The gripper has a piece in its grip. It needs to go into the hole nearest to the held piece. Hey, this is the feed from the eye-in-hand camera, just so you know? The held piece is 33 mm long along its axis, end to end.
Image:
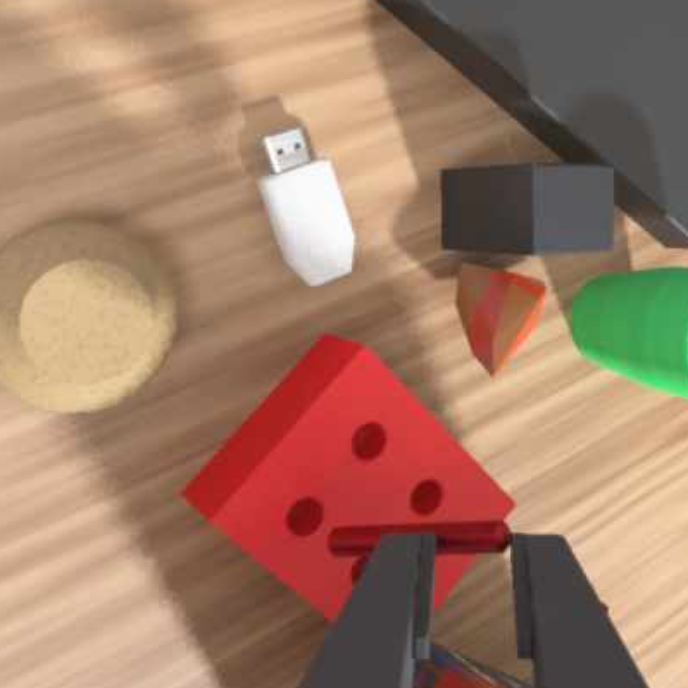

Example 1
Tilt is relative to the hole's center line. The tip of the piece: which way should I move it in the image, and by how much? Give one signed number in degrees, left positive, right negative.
-33°

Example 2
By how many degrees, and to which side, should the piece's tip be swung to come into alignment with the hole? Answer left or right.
33 degrees, right

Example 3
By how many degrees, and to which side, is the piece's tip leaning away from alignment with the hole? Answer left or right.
33 degrees, left

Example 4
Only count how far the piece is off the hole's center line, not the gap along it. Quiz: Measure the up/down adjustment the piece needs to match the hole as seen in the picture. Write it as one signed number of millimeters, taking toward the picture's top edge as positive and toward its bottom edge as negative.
+2.2 mm

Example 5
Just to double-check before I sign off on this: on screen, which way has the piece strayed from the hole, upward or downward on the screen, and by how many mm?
Downward, 2.2 mm

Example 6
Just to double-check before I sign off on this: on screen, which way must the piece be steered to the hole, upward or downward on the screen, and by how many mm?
Upward, 2.2 mm

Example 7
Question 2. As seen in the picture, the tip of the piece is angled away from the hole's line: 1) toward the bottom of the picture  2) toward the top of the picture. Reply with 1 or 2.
1

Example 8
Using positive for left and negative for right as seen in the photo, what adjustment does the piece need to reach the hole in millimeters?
+1.5 mm
